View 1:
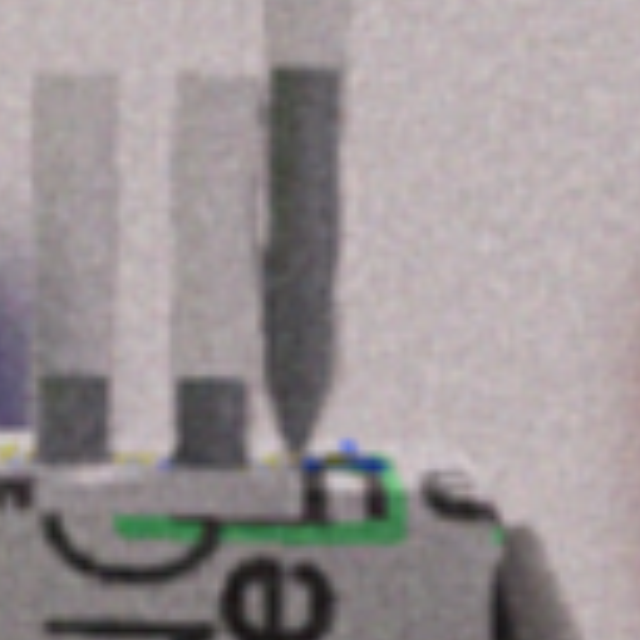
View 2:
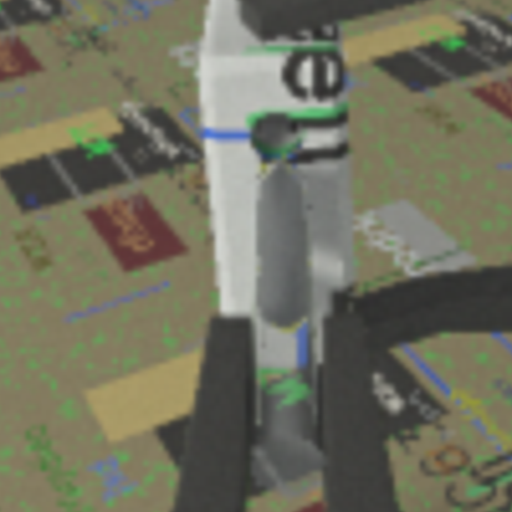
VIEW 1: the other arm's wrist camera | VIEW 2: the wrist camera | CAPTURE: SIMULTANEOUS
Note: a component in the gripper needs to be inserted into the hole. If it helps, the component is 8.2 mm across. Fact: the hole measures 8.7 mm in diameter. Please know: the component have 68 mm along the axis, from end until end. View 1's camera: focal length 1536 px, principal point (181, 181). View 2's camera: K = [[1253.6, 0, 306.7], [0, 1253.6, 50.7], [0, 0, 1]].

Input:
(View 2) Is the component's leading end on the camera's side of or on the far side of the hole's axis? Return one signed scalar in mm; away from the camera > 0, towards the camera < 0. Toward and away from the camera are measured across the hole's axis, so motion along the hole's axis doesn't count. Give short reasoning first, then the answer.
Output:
View 2: tip at (279, 165), hole at (276, 136)
View 1: tip at (296, 461), hole at (348, 463)
Let g be the gap along the axis, d the offset away from view 2's camera, and s the offset to the right in view 2
s ≈ 0.6 mm
In view 2 it looks 4.5 mm out along the axis: 0.46 g + 0.89 d = 4.5
In view 1 it looks 0.0 mm out along the axis: 0.97 g - 0.25 s = 0.0
Solving: g = 0.2 mm, d = 5.0 mm
Answer: 5.0
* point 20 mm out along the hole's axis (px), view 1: (353, 258)
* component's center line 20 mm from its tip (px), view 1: (301, 256)
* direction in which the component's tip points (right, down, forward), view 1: [-0.02, 1.00, 0.09]
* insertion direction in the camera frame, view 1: [-0.02, 1.00, 0.07]
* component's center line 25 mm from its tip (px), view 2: (282, 250)
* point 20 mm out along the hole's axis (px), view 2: (275, 201)
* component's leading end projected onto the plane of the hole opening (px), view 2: (279, 164)
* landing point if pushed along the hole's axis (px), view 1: (296, 462)
